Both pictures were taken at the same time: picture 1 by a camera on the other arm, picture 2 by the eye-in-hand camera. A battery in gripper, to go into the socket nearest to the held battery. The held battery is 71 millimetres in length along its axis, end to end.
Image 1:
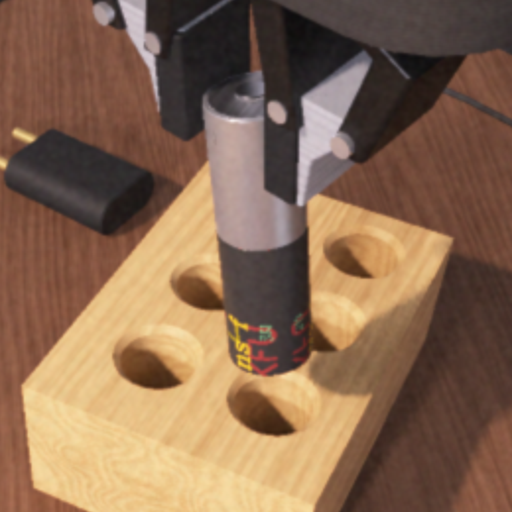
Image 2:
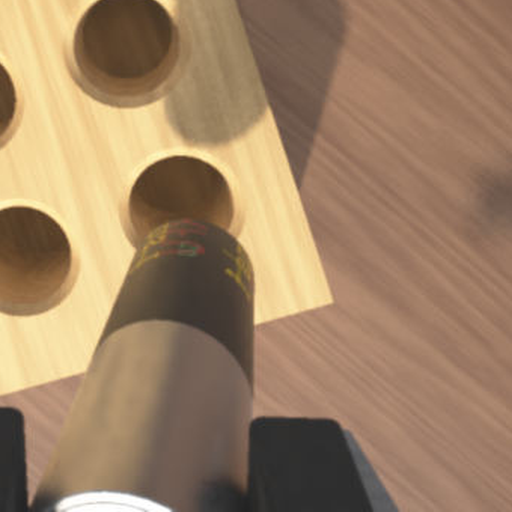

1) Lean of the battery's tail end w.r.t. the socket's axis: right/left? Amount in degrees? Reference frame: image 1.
9 deg left
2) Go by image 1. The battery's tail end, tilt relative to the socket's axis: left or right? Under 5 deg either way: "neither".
left
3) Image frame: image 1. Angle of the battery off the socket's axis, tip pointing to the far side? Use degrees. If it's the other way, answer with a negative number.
-4
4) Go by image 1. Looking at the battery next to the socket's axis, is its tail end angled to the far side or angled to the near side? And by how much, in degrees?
4 deg to the far side
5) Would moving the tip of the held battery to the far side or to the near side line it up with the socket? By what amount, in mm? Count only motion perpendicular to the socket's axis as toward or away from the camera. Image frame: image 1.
4.2 mm to the far side
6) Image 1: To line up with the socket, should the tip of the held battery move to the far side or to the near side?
far side
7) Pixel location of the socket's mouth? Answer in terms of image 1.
(274, 400)
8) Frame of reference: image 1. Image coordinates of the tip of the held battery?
(270, 349)
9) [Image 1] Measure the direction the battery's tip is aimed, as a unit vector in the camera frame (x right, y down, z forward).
[0.11, 0.72, 0.68]
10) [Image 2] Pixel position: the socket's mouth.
(181, 209)
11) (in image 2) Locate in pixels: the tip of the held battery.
(192, 276)
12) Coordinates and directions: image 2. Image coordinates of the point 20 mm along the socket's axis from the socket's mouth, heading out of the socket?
(189, 241)
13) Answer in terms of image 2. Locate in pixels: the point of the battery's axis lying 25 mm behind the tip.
(177, 347)
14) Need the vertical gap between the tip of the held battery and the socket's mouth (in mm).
23.5
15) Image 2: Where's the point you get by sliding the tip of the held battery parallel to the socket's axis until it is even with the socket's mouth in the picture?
(182, 233)
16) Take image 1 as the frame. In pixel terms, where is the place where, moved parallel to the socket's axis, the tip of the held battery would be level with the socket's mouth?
(262, 410)
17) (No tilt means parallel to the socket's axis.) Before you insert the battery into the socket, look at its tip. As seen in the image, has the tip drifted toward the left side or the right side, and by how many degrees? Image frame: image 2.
The right side, 9 degrees
